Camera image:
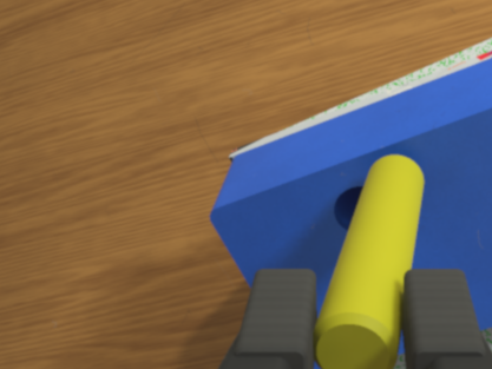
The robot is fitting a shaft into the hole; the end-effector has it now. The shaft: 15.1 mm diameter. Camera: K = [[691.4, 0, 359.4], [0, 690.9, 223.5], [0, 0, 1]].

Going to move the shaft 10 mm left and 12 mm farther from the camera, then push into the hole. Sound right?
Not yet. Tilt the shaft's rear end 7° right and 5° farther from the camera, pivoting on its leading end. Then make that move, and slide it straight in.
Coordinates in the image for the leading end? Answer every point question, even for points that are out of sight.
(396, 179)
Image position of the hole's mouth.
(361, 210)
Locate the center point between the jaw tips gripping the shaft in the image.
(359, 302)
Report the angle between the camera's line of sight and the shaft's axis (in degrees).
23°
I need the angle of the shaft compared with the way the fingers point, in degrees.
8°
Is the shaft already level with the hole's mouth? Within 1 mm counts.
no
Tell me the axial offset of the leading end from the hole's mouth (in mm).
5 mm
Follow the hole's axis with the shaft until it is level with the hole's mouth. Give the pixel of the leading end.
(395, 171)
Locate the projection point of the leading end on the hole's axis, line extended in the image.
(361, 219)
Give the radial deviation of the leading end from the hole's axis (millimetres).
15 mm
